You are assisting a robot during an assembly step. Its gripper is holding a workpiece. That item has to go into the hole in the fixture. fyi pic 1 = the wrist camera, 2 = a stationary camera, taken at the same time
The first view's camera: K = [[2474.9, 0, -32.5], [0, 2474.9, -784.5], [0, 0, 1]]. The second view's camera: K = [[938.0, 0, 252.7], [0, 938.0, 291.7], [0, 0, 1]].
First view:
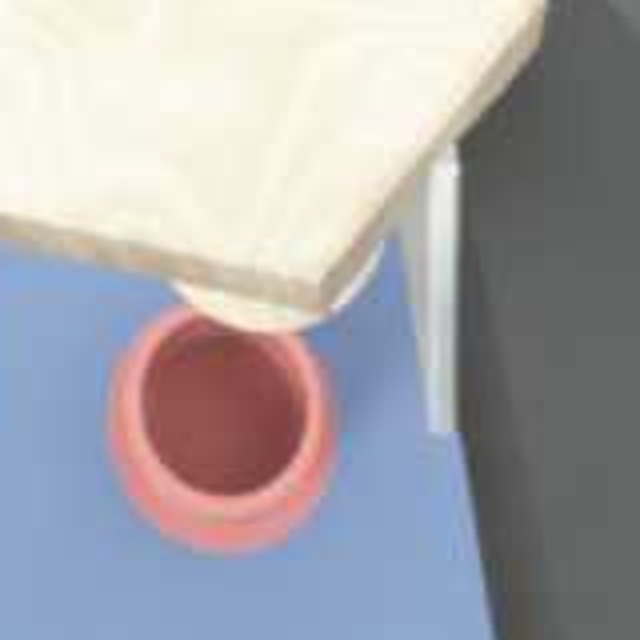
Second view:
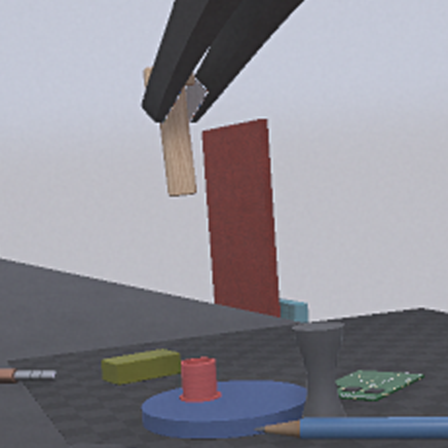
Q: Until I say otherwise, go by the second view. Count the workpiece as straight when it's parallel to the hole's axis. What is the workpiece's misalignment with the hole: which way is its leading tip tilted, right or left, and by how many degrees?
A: Right, 2.4 degrees

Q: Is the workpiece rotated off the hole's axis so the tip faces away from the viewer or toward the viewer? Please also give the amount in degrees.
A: away, 2.9 deg

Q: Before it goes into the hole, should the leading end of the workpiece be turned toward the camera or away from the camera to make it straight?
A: toward

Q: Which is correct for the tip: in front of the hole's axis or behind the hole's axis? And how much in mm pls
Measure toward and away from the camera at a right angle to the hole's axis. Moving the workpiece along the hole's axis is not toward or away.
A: behind, 3.9 mm

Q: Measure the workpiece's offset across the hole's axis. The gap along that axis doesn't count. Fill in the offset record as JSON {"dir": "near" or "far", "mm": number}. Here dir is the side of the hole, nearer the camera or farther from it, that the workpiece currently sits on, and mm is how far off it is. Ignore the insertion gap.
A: {"dir": "far", "mm": 3.9}

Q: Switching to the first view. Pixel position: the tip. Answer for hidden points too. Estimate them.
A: [265, 201]

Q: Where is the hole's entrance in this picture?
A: [223, 403]

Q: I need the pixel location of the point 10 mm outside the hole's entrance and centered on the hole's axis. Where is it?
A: [224, 391]

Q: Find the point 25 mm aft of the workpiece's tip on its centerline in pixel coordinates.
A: [244, 122]

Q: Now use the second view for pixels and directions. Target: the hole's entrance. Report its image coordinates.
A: [197, 361]

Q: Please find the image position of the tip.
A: [182, 195]

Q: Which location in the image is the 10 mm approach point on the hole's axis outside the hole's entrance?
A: [196, 342]

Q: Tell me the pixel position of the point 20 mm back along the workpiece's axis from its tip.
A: [178, 157]

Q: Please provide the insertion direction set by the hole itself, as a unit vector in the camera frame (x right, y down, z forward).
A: [0.07, 0.99, 0.12]

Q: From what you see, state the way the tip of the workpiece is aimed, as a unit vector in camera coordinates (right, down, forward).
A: [0.11, 0.98, 0.17]

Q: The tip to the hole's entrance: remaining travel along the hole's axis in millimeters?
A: 88.6 mm

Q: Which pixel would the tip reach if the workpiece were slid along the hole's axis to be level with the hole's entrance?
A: [195, 359]

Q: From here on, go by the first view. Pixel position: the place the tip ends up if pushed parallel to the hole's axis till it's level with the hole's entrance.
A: [245, 364]
